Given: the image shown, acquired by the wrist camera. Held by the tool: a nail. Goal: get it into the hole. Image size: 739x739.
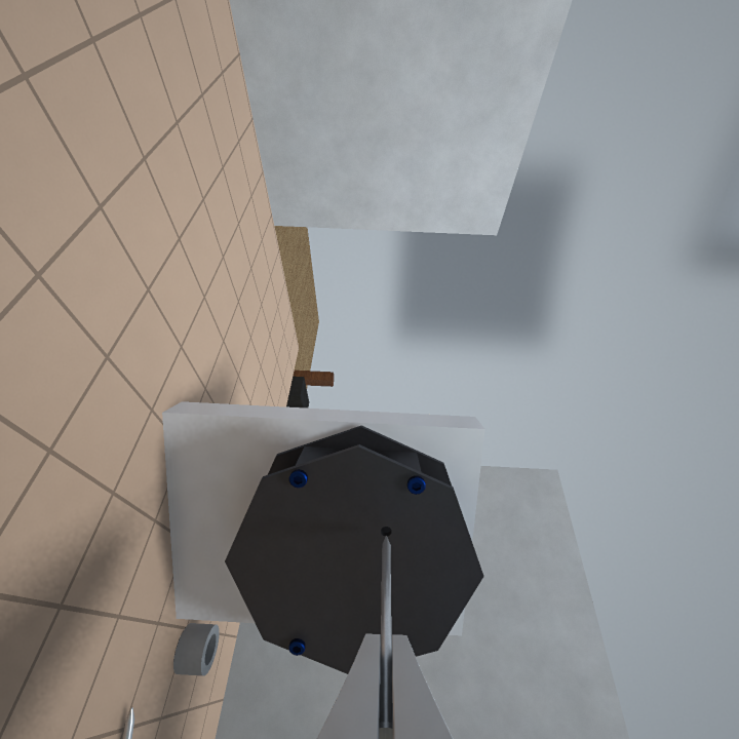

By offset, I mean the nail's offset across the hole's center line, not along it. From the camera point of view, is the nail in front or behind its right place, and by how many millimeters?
In front, 1 mm

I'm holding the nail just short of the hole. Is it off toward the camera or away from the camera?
It's off toward the camera.

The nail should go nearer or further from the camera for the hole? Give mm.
Further, 1 mm.

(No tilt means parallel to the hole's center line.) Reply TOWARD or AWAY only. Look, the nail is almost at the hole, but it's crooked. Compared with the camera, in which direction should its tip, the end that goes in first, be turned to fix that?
AWAY

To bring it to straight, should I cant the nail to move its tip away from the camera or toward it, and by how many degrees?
Tip away from the camera, 7°
